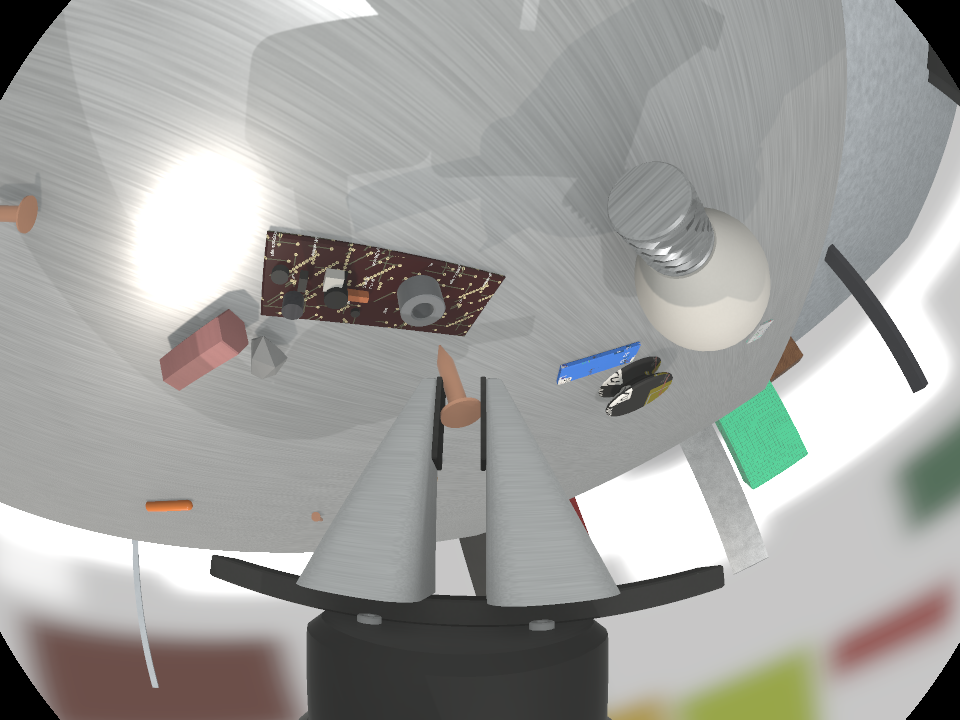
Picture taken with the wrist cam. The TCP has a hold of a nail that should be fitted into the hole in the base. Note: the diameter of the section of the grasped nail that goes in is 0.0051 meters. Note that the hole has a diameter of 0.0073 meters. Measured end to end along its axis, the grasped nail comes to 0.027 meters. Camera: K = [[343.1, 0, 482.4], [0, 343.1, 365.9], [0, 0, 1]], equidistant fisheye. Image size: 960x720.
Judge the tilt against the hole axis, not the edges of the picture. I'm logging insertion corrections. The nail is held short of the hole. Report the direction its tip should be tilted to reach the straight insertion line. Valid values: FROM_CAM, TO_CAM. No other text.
TO_CAM
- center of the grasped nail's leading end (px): (439, 345)
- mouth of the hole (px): (423, 311)
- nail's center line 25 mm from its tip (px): (460, 410)
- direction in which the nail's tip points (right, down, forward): [-0.30, -0.70, 0.65]
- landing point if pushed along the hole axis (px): (430, 310)
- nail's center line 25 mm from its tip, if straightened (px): (459, 419)
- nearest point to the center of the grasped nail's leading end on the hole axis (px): (432, 347)
